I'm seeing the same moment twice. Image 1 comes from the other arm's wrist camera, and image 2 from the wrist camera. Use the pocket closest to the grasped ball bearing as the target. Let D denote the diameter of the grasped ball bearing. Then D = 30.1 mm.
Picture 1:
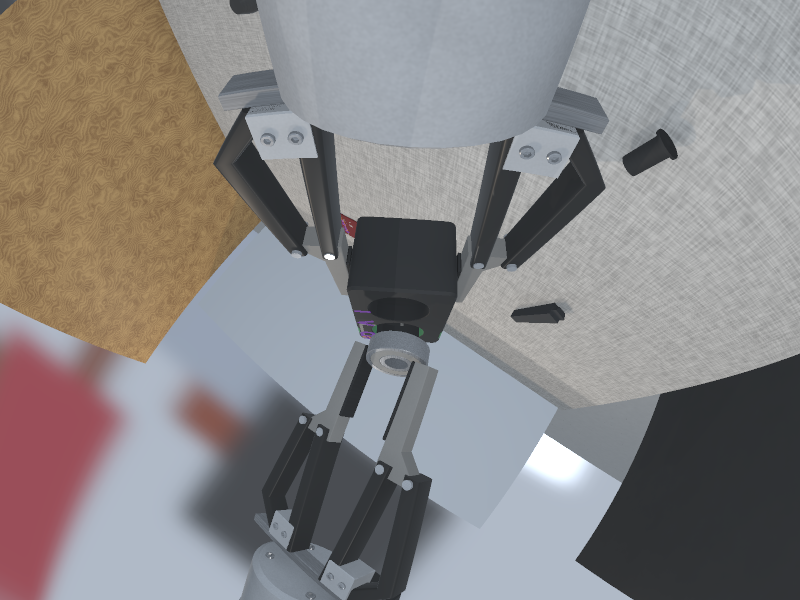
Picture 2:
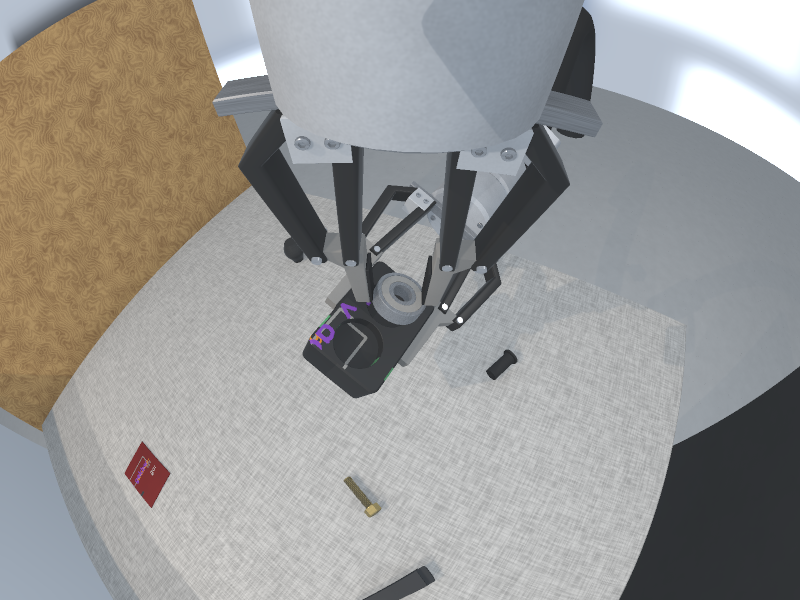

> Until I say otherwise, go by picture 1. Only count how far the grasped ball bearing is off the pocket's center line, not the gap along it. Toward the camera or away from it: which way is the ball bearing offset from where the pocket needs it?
Away

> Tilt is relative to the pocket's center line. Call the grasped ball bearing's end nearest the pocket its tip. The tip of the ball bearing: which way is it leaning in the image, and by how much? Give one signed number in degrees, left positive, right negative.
-7°

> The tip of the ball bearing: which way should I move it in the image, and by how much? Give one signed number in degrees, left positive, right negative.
7°

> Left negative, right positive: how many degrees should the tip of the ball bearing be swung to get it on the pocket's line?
-7°

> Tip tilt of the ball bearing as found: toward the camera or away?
As found, the tip is tilted 13° away from the camera.

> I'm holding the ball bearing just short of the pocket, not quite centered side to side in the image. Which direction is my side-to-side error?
Rightward.
